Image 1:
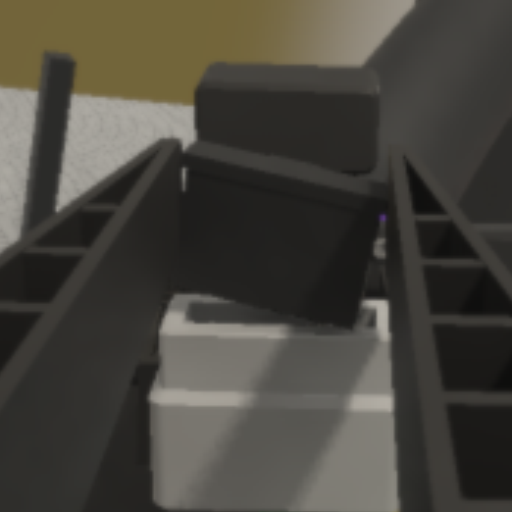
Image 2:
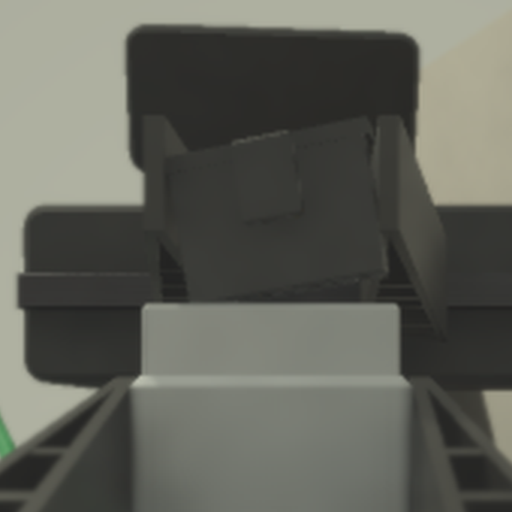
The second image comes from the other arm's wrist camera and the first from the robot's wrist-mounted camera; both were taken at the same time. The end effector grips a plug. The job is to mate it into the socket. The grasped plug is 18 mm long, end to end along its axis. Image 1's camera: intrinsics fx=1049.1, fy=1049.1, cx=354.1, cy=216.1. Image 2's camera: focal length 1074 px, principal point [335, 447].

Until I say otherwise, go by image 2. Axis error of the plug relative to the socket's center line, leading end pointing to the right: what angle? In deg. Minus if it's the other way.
9
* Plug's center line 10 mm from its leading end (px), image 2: [277, 209]
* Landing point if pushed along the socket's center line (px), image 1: [265, 316]
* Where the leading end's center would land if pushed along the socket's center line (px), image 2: [290, 309]

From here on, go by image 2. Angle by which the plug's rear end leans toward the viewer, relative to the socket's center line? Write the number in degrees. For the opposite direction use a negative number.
-1

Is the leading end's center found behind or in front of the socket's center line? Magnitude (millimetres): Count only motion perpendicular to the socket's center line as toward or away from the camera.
Behind, 0.6 mm
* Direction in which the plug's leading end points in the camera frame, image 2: [0.16, 0.99, 0.02]
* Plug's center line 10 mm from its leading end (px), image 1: [278, 229]
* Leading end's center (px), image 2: [290, 291]
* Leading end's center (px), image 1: [266, 301]

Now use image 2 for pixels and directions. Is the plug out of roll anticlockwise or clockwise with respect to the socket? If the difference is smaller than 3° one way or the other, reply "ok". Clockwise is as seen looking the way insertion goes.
Clockwise
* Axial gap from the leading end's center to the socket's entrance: 2.2 mm
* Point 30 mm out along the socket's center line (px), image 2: [273, 58]
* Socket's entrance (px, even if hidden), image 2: [274, 309]
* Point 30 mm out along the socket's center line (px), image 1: [283, 87]

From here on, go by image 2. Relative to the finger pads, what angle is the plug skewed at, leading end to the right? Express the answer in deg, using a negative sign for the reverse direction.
9
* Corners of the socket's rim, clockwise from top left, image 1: [189, 301], [376, 307], [377, 328], [182, 322]

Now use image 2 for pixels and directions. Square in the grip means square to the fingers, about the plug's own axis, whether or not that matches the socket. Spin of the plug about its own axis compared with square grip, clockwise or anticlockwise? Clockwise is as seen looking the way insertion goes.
Clockwise
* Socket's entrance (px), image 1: [281, 314]

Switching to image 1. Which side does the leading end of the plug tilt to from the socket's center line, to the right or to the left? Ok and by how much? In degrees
Left, 9°

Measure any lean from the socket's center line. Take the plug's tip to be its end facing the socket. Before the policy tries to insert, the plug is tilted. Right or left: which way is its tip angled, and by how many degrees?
Left, 9 degrees
